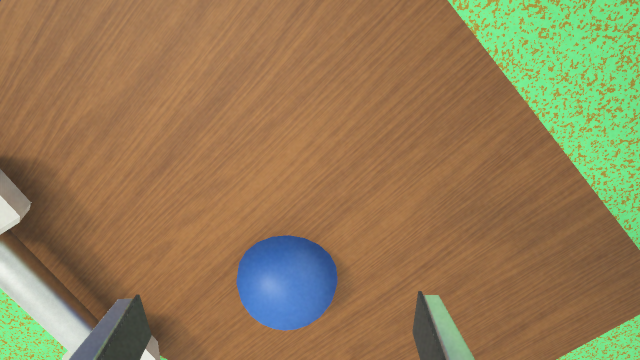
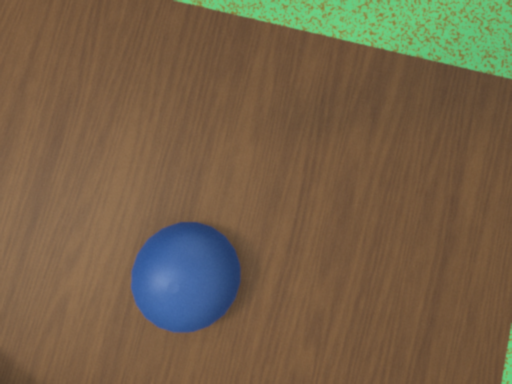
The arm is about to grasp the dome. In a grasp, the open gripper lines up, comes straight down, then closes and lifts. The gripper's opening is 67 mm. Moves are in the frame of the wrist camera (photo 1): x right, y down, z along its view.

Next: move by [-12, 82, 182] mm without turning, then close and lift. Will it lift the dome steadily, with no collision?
No.

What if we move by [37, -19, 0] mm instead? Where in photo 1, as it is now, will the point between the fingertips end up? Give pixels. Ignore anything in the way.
[429, 238]

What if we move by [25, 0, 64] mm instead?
[354, 258]
